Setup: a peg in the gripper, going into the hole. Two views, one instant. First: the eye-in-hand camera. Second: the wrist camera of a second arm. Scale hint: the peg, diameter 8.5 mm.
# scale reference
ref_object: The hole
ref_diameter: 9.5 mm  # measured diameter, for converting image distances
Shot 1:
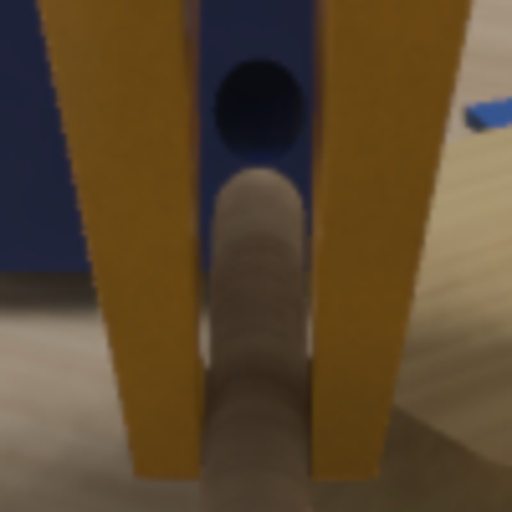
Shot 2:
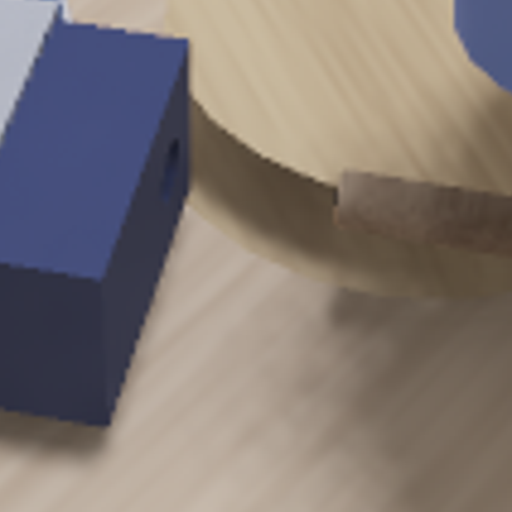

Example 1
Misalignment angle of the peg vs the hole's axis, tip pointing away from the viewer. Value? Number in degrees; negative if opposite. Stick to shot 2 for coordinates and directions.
0
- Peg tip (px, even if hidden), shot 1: (258, 217)
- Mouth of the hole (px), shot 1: (259, 112)
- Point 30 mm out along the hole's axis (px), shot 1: (258, 245)
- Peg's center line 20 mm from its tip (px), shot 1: (257, 320)
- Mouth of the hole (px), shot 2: (170, 170)
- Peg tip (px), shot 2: (338, 198)
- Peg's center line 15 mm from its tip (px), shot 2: (444, 215)
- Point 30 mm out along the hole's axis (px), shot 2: (378, 204)
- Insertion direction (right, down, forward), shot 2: [-0.98, -0.17, 0.14]
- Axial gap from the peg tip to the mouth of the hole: 24.3 mm
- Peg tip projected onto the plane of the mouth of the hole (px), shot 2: (170, 170)
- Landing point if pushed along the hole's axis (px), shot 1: (259, 112)
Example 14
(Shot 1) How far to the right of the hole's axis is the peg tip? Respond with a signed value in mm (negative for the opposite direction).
0.0
